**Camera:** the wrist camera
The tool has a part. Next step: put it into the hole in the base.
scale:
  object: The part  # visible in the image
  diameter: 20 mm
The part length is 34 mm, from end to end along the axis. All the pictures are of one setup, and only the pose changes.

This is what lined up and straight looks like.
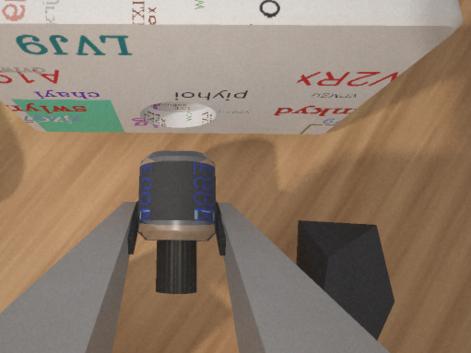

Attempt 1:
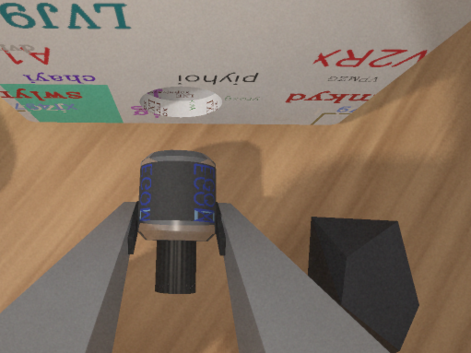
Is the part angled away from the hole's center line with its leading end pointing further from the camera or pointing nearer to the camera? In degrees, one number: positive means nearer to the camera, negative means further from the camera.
0.1

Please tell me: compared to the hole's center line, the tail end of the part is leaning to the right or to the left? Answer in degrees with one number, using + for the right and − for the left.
-0.7

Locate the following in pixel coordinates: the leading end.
(178, 157)

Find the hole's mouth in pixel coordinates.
(180, 103)

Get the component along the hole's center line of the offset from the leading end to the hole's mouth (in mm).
12.2

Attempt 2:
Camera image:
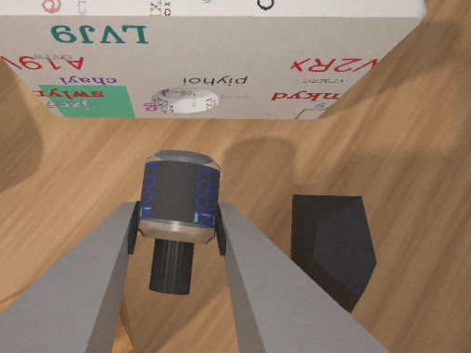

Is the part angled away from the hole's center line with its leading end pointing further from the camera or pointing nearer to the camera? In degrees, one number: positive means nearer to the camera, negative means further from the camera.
0.6

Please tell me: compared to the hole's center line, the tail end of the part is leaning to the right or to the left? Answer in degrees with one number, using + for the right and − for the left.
-5.9

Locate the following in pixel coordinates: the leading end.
(183, 157)

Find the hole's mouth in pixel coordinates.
(184, 101)

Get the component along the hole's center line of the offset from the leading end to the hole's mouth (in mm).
20.5

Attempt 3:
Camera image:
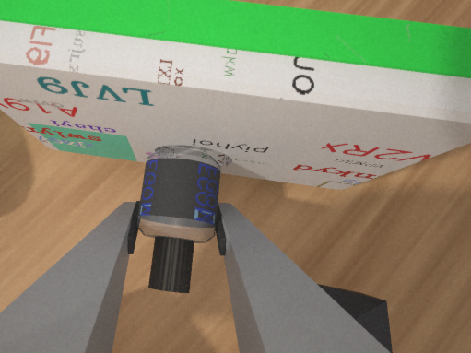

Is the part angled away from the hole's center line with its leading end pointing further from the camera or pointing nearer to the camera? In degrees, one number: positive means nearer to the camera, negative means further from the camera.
-1.6

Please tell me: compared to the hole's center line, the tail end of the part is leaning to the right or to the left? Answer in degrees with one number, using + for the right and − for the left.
1.3

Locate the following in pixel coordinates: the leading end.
(184, 157)

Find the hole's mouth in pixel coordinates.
(193, 156)

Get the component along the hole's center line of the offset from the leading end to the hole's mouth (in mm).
0.4

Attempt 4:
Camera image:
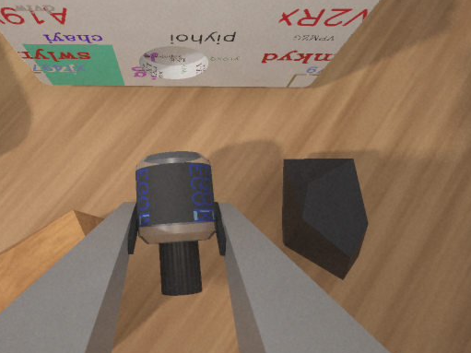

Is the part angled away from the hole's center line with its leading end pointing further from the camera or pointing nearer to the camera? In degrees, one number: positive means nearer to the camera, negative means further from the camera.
1.9

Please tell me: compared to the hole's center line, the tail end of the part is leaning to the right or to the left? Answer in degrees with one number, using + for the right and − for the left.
4.8

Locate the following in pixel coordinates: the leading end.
(172, 158)

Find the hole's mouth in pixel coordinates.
(173, 64)

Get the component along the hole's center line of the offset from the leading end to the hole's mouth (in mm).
30.6

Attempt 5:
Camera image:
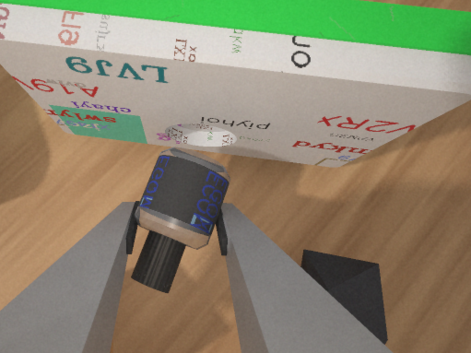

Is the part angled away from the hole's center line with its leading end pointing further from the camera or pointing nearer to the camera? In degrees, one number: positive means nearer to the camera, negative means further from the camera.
-0.9

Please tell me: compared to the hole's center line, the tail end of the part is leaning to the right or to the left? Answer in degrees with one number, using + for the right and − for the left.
-13.7

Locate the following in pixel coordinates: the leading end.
(197, 160)

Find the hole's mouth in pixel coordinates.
(200, 136)

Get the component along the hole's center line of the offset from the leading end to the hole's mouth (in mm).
9.0

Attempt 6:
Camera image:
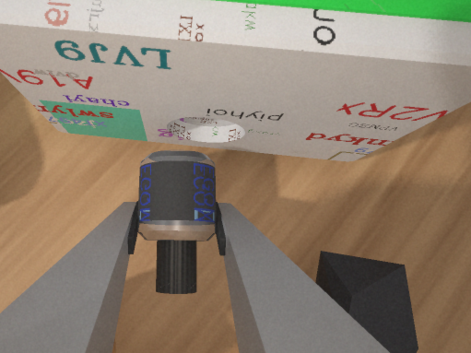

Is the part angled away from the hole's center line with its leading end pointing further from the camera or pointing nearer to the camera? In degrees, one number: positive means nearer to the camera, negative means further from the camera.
0.5

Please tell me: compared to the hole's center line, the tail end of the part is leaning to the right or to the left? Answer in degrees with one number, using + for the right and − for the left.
5.4

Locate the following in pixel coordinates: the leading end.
(177, 157)

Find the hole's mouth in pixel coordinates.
(205, 130)

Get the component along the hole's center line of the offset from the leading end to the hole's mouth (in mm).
7.7

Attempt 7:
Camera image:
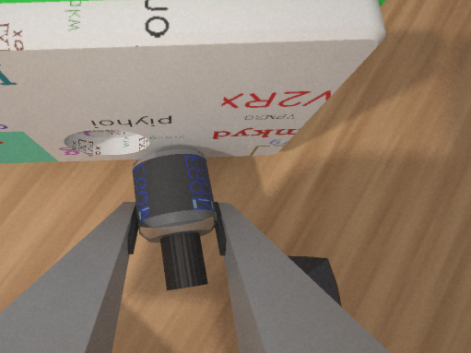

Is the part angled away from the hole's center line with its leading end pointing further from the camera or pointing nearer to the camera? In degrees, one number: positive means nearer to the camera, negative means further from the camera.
-4.9

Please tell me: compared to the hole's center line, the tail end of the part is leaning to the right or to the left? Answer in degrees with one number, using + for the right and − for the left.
6.2

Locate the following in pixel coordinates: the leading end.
(167, 156)

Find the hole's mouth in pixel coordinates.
(107, 143)

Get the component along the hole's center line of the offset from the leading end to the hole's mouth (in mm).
1.3
